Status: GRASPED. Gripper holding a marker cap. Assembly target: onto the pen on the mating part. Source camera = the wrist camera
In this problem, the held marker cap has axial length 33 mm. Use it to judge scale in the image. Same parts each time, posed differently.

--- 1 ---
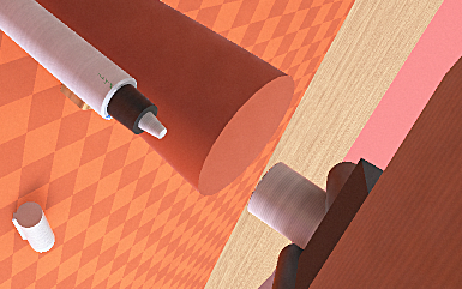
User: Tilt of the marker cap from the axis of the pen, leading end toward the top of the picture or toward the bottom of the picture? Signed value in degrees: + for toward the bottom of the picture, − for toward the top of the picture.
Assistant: 3.2

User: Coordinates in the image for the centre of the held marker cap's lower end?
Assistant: (264, 186)

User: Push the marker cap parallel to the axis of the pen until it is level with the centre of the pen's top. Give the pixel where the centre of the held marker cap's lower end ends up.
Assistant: (183, 122)

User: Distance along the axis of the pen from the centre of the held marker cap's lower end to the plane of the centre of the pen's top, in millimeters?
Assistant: 28.3 mm

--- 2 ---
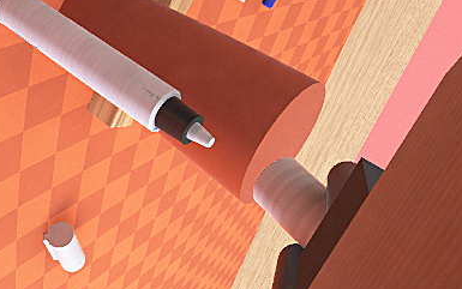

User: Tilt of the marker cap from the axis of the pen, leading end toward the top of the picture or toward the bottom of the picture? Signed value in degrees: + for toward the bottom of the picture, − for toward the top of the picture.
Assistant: -7.9

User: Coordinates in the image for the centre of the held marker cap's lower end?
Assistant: (275, 179)

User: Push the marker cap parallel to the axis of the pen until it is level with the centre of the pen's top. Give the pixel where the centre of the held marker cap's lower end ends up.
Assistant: (219, 141)

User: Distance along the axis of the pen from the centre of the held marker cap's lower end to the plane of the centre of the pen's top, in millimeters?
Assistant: 18.8 mm

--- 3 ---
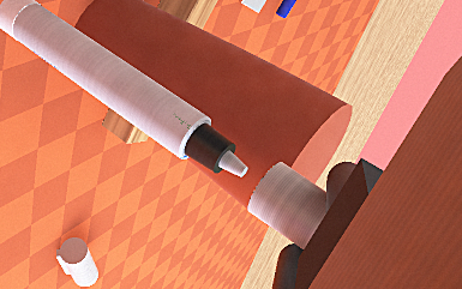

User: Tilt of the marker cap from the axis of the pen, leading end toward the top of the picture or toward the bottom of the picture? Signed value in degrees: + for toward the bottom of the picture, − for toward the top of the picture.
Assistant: 0.0

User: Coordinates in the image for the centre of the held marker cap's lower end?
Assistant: (264, 186)

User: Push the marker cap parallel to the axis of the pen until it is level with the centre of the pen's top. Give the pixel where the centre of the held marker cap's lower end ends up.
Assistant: (244, 172)

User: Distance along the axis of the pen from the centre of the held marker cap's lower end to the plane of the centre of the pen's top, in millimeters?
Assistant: 6.6 mm

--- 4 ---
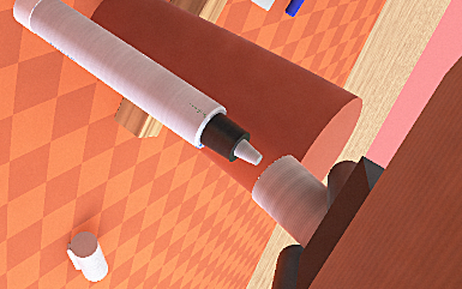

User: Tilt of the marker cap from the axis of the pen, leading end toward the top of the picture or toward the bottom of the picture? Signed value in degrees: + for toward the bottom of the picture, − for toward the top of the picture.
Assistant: -7.9

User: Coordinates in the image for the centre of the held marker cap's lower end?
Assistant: (272, 177)

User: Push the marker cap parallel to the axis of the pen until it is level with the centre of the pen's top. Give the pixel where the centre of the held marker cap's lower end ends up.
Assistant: (254, 165)

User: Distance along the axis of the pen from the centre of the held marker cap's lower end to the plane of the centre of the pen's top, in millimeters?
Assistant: 5.9 mm

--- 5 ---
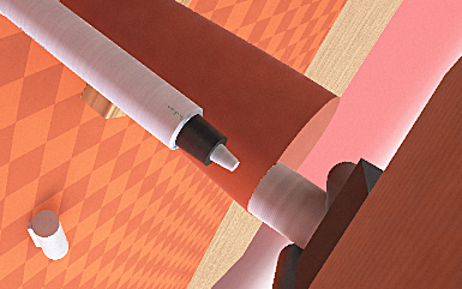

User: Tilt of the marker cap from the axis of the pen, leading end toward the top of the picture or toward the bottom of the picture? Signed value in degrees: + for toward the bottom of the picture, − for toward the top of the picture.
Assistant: 2.6

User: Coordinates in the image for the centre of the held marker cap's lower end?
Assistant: (264, 186)

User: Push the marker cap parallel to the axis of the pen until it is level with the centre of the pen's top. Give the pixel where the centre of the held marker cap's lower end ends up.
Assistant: (237, 165)

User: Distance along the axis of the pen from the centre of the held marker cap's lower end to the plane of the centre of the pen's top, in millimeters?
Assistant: 8.8 mm

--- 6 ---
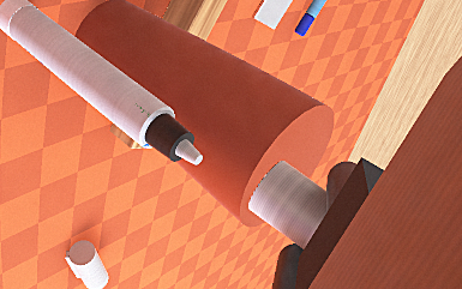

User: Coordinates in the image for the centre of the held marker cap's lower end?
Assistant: (266, 184)

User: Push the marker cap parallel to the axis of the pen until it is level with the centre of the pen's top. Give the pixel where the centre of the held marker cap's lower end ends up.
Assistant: (212, 144)

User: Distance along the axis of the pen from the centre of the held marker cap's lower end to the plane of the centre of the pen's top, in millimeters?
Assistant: 18.9 mm

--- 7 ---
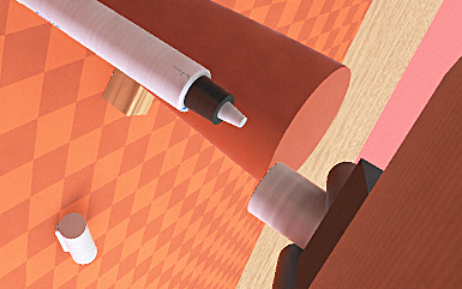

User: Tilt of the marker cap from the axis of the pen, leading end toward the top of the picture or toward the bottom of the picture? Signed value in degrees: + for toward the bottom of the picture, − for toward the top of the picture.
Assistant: 0.0

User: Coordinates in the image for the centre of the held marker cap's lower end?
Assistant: (264, 186)

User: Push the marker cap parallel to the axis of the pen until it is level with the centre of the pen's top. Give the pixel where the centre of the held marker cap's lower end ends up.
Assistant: (221, 156)

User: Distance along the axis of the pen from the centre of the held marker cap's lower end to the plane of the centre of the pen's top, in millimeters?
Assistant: 14.0 mm

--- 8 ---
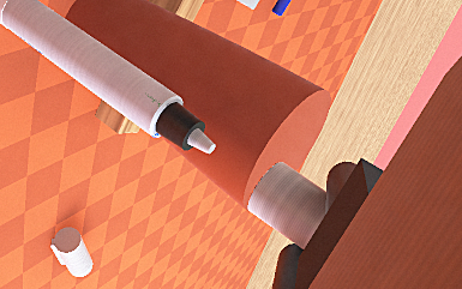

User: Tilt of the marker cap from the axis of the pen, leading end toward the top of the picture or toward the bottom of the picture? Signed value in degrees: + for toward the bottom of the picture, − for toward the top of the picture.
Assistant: 0.1

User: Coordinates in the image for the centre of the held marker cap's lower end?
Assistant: (265, 185)

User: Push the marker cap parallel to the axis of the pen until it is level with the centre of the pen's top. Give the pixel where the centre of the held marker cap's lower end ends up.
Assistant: (212, 148)

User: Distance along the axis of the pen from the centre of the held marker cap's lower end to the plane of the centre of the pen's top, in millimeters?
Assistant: 17.8 mm
